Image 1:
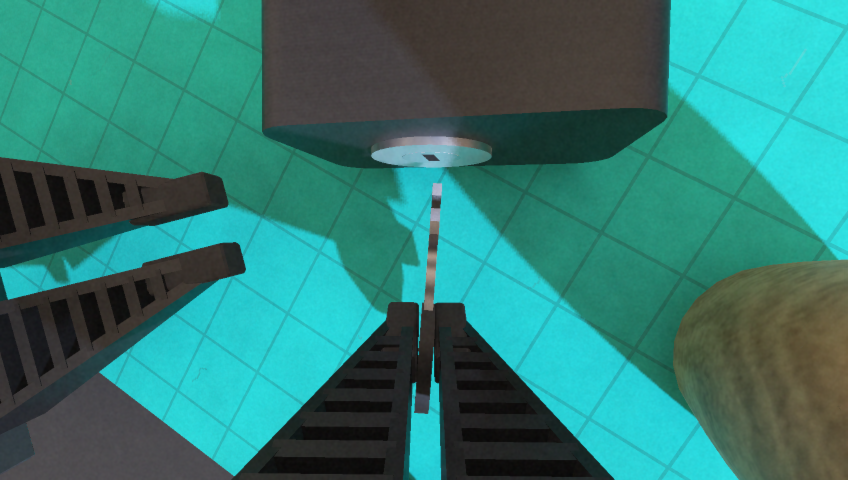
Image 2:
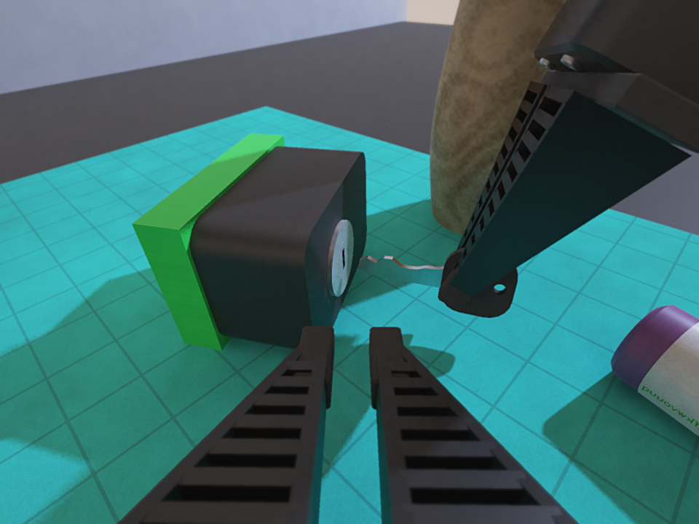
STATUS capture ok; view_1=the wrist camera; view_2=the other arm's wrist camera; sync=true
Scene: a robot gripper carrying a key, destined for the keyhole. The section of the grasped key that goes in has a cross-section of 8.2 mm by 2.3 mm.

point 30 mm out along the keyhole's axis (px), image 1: (430, 280)
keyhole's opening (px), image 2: (343, 258)
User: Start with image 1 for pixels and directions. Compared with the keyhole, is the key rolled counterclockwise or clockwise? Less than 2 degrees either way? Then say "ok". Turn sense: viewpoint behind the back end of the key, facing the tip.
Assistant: clockwise
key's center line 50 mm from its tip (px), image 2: (498, 287)
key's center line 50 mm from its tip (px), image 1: (422, 381)
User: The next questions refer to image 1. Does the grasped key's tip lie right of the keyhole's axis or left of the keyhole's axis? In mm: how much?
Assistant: right, 1.6 mm
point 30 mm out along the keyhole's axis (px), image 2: (423, 269)
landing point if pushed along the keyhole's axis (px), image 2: (344, 259)
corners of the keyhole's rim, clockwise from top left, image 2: (344, 247), (345, 265), (343, 270), (341, 251)
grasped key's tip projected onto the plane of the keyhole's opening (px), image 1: (437, 158)
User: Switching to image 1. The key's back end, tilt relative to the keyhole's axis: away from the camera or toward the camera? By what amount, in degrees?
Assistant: away, 1 degree
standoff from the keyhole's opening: 6.2 mm
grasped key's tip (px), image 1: (437, 183)
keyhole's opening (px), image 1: (431, 157)
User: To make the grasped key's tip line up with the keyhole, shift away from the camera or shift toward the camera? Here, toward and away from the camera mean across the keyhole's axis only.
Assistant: toward
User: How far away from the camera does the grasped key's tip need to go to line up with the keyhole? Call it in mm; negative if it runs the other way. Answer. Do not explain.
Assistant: -1.1
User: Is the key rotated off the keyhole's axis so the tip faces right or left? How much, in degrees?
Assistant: right, 4 degrees
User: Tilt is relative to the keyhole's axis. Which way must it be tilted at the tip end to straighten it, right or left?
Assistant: left
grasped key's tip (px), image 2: (360, 261)
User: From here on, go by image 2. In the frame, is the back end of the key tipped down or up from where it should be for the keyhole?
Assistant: down
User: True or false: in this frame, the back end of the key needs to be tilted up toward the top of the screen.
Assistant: True
